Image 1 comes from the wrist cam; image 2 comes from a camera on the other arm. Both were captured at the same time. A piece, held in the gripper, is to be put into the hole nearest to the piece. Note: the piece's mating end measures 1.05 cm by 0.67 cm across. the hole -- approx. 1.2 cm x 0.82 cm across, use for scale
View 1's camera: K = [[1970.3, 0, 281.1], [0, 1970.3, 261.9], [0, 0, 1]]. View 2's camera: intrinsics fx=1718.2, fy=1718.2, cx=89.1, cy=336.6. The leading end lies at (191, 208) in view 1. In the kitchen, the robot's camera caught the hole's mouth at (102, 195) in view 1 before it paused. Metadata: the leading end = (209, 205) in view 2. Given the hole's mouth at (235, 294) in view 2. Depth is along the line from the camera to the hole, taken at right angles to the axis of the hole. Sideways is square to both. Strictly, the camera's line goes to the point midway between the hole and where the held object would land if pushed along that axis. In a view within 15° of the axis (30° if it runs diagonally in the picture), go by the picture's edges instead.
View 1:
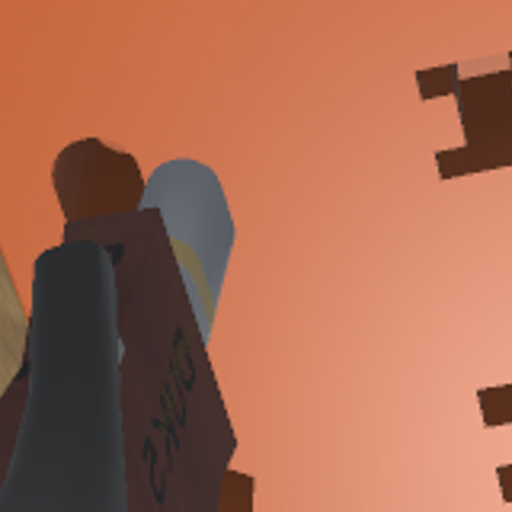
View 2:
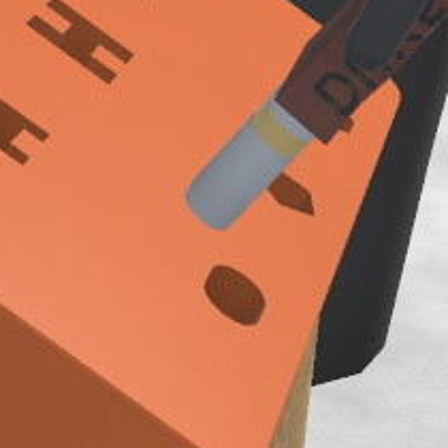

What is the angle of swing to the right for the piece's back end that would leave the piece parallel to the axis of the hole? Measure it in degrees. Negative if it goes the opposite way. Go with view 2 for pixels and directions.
-5
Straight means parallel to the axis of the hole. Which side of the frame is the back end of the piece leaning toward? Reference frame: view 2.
Right
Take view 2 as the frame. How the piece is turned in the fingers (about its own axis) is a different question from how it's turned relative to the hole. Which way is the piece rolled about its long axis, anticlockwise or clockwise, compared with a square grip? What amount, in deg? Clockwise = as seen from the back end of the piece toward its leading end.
0°
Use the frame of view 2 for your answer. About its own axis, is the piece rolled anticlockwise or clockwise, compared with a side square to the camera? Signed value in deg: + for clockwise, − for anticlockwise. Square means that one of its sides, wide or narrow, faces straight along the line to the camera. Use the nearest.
-5
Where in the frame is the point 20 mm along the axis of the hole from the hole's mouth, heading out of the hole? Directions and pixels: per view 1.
(76, 314)
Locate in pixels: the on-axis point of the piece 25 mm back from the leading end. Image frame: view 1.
(141, 380)
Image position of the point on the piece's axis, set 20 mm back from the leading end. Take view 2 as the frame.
(319, 87)
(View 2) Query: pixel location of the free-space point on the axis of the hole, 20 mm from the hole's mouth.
(331, 175)
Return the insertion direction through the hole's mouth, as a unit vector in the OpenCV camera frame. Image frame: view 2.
[-0.52, 0.68, 0.51]
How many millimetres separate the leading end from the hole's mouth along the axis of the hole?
8.3 mm
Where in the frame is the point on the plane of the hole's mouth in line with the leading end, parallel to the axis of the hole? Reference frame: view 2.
(171, 254)
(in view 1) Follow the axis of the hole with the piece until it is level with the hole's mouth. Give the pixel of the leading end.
(198, 163)
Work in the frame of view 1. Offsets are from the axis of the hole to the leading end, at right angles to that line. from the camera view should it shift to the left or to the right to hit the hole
to the left
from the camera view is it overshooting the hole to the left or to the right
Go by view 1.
to the right
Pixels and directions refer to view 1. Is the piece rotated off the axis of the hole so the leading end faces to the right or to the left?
Right
